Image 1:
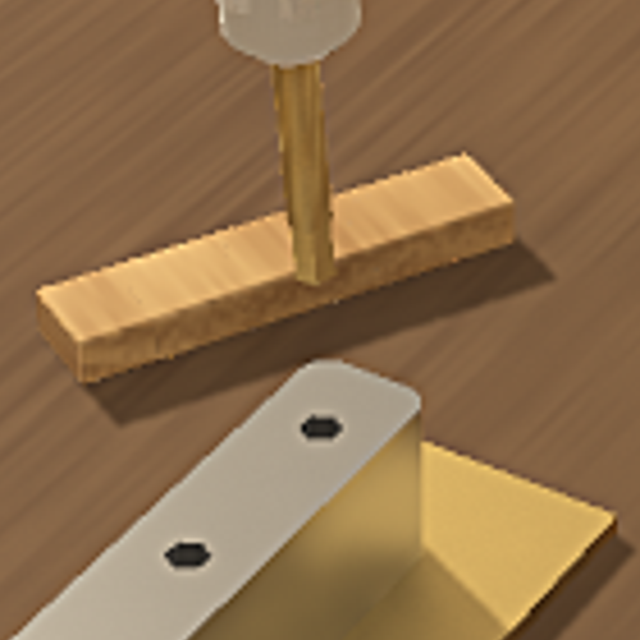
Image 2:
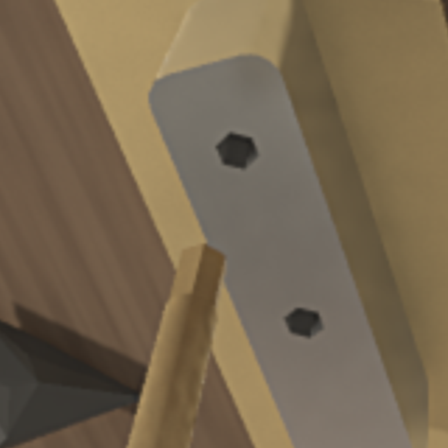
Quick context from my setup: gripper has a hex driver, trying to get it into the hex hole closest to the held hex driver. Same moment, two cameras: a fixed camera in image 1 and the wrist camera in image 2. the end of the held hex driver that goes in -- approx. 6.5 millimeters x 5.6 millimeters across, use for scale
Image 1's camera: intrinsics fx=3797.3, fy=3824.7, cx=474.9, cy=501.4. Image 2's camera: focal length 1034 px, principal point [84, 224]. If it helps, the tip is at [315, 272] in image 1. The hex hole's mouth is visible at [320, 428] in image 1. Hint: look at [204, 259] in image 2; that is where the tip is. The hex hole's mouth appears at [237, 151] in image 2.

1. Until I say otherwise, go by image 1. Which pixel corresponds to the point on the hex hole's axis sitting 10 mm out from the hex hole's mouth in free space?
[318, 373]
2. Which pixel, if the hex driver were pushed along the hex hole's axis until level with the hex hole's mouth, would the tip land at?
[320, 427]
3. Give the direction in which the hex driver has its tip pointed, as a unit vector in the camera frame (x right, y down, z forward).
[0.05, 0.74, 0.68]
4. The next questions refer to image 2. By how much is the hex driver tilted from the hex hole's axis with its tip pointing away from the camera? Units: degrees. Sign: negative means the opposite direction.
-4
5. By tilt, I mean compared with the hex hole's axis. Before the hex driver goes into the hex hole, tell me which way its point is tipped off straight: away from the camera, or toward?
Toward
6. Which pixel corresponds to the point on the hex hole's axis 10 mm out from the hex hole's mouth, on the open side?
[226, 186]
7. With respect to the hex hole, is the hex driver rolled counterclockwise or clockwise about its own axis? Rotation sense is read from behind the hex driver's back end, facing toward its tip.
clockwise
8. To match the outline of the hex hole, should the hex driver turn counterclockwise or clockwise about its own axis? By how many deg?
counterclockwise, 22°
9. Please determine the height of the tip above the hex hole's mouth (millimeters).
27.7 mm
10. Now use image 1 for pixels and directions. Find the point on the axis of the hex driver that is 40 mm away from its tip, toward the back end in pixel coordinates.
[292, 40]
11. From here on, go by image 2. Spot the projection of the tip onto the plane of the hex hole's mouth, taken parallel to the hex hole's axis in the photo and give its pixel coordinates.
[237, 151]
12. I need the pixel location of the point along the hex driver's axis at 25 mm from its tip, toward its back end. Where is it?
[168, 405]
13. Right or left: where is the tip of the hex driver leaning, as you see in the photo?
left
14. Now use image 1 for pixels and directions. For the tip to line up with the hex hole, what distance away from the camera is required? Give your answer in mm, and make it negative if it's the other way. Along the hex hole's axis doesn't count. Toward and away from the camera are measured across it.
0.0
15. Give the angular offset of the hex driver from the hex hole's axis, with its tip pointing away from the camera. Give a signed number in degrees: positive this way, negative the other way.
3
